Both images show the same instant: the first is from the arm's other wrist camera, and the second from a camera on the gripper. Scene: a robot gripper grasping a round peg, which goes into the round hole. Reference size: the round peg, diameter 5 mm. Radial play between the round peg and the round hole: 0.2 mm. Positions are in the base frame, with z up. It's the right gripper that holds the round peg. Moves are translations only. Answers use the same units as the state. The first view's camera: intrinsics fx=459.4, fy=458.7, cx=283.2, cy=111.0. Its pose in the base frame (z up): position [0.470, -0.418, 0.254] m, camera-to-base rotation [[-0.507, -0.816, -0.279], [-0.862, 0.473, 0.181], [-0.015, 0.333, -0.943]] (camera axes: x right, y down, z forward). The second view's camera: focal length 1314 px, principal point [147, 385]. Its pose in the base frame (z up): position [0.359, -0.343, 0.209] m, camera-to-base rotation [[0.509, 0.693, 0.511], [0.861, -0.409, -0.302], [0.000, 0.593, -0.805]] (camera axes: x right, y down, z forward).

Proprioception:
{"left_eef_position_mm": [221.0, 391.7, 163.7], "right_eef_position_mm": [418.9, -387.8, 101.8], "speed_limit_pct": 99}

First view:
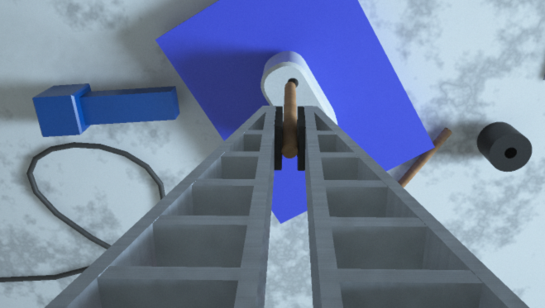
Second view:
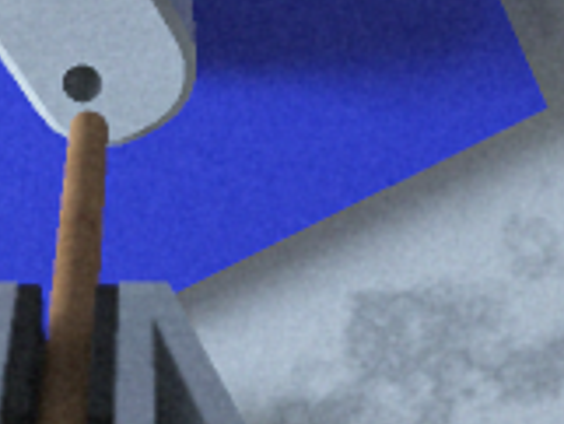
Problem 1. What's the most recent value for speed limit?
99%

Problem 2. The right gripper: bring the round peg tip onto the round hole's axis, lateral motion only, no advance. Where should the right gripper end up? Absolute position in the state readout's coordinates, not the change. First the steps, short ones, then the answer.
Now at [418.9, -387.8, 101.8]
Move by [-1.8, -0.4, 0.0]
x: 418.9 - 1.8 = 417.1
y: -387.8 - 0.4 = -388.2
z: 101.8 + 0.0 = 101.8
Answer: [417.1, -388.2, 101.8]
